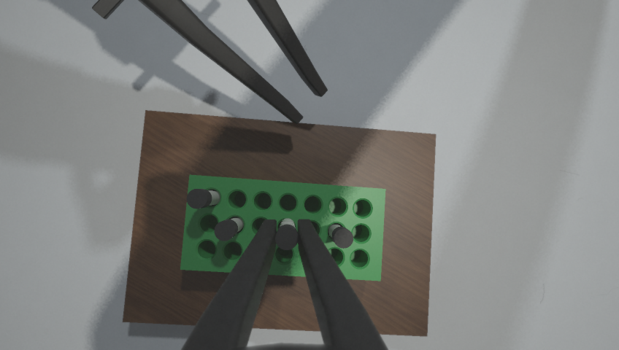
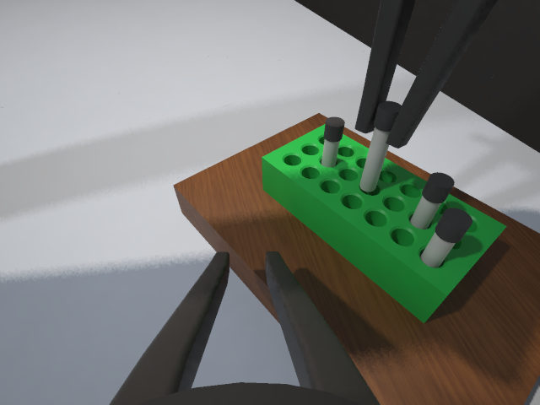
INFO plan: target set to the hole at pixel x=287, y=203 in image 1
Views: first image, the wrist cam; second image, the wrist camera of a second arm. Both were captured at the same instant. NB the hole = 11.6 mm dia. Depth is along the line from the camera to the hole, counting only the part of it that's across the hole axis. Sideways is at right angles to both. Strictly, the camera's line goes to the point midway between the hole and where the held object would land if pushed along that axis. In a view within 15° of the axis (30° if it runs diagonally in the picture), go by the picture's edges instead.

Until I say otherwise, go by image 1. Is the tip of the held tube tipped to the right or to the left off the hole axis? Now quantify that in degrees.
left, 1 degree

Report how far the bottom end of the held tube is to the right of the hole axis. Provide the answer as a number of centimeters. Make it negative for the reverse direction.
-0.01

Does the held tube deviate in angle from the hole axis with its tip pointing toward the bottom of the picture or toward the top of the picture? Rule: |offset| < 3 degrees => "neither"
neither

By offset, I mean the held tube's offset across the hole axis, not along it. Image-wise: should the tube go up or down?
Up

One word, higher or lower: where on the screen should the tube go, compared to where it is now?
higher
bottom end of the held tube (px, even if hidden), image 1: [287, 225]
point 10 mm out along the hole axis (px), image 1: [287, 203]
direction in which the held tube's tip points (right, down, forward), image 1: [-0.07, 0.04, 1.00]
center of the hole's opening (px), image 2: [352, 200]
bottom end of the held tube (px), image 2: [367, 187]
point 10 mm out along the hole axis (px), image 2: [355, 188]
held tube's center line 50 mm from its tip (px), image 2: [389, 110]
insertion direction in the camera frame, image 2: [0.01, 0.69, 0.73]
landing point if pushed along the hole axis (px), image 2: [366, 188]
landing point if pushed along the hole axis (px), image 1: [287, 225]
